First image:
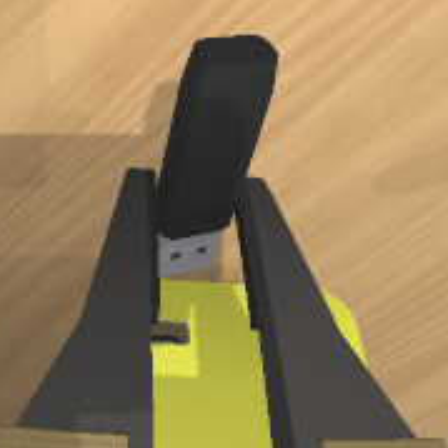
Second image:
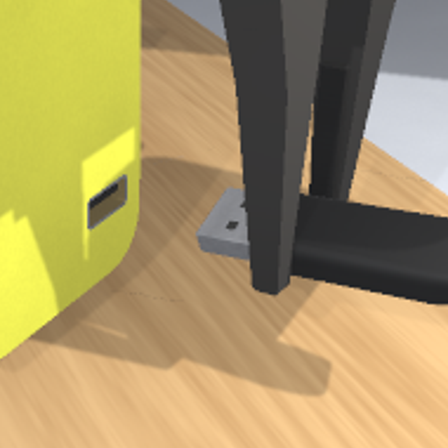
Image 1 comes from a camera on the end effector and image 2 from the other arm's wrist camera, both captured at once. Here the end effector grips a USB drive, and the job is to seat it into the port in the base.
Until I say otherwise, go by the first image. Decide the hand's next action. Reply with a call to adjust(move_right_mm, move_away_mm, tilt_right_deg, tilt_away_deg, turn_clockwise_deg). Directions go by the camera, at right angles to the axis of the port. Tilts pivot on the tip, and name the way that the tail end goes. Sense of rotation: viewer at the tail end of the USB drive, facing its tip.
adjust(-1.6, 2.3, -3, 4, 21)
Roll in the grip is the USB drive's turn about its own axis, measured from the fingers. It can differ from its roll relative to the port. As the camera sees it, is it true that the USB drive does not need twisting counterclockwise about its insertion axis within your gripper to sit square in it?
Yes
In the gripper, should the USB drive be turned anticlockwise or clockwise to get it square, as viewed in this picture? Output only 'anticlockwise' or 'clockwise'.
clockwise
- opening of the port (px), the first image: (157, 331)
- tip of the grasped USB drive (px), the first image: (178, 263)
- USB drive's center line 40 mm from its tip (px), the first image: (224, 94)
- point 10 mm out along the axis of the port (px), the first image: (162, 300)
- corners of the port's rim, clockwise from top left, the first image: (126, 320), (186, 324), (187, 343), (126, 339)
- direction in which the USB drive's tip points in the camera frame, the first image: [-0.12, 0.72, 0.69]
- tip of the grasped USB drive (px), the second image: (213, 218)
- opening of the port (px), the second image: (107, 201)
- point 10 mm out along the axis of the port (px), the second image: (153, 213)
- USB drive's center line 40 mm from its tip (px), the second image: (432, 259)
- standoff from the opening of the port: 23 mm
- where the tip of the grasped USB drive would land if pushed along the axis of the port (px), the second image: (104, 192)
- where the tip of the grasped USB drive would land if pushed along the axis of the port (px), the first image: (162, 341)
